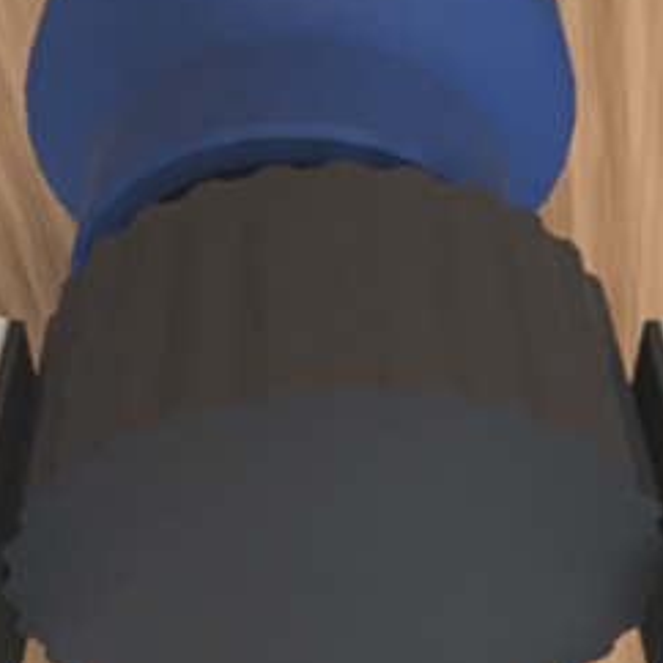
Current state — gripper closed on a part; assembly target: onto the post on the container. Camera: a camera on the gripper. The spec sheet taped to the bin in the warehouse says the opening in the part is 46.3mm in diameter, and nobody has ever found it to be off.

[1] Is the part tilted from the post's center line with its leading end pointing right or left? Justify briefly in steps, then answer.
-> Leading end at (330, 362)
20 mm back along its center line: (338, 582)
If it were straight, that would be at (329, 580)
The difference has a component of 8.4 px right
At about 12.74 px/mm, that's 8.4 / 12.74 = 0.7 mm
Its back end leans asin(0.7 / 20) = 2° that way, so its leading end points left
Final answer: Left

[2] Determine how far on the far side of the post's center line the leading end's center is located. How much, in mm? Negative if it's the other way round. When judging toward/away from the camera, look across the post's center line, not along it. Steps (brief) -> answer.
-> Leading end at (330, 362), post at (295, 295)
Gap along the axis ≈ 8.7 mm
Pushed straight on, it lands at (330, 287)
Its miss has a component of 9.3 px to the near side
Scale that way ≈ 6.79 px/mm
Offset = 9.3 / 6.79 = 1.4 mm
Final answer: -1.4
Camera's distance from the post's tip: 12.7 cm
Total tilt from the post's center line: 2°
